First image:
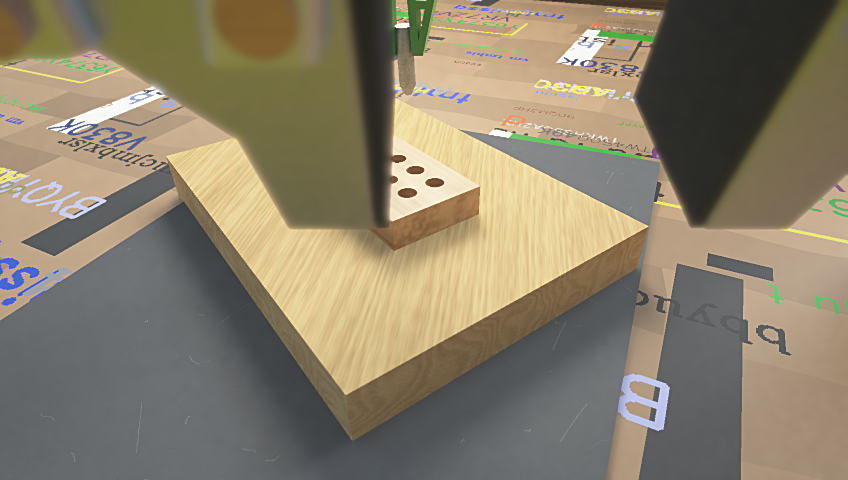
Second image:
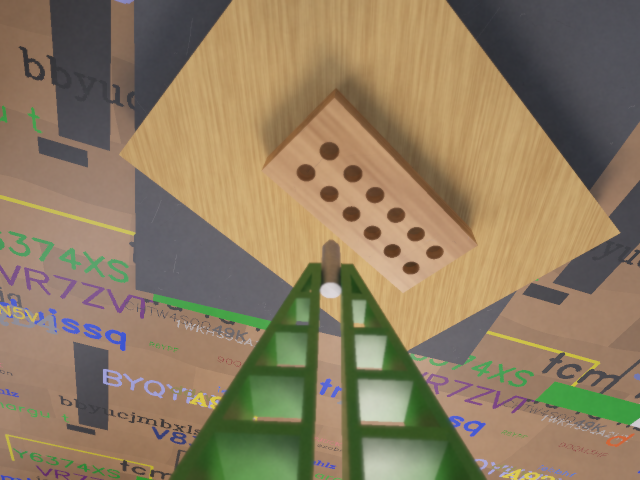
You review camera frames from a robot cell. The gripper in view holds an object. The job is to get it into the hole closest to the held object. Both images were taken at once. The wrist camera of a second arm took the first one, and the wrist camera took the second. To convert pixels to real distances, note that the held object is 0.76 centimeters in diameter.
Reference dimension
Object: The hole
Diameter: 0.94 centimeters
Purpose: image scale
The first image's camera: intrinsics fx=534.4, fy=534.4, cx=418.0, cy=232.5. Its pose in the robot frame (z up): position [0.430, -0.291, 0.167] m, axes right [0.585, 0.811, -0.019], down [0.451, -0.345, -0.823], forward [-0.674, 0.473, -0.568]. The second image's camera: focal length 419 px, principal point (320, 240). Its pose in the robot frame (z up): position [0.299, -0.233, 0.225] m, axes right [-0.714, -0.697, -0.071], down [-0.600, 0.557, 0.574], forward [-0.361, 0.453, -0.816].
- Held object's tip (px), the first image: (408, 94)
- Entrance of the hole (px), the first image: (415, 170)
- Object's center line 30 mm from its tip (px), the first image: (403, 26)
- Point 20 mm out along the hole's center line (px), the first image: (414, 133)
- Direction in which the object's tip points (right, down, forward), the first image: [0.06, 0.83, 0.56]
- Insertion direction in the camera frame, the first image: [0.02, 0.82, 0.57]
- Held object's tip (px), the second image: (331, 242)
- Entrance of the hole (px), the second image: (329, 194)
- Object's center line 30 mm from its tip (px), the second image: (330, 289)
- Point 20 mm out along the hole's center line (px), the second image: (327, 215)
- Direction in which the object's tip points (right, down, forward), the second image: [0.03, -0.58, 0.82]
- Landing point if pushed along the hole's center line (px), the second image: (334, 198)
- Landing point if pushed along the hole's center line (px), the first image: (410, 167)
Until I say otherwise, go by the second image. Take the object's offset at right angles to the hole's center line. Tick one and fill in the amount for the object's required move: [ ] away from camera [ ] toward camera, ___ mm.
Toward camera, 1.9 mm
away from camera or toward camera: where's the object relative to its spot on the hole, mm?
away from camera, 1.9 mm
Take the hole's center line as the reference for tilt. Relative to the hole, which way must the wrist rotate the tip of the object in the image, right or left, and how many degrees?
Right, 3 degrees
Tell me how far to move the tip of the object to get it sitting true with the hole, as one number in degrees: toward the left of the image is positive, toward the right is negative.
-3°
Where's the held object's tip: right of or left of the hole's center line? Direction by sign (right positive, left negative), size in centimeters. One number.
0.29
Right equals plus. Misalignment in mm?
2.9 mm
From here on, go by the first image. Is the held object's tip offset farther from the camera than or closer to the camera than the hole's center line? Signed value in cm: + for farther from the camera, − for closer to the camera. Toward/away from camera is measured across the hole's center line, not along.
0.26
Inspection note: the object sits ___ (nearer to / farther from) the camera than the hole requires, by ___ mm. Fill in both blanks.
Farther from, 2.6 mm
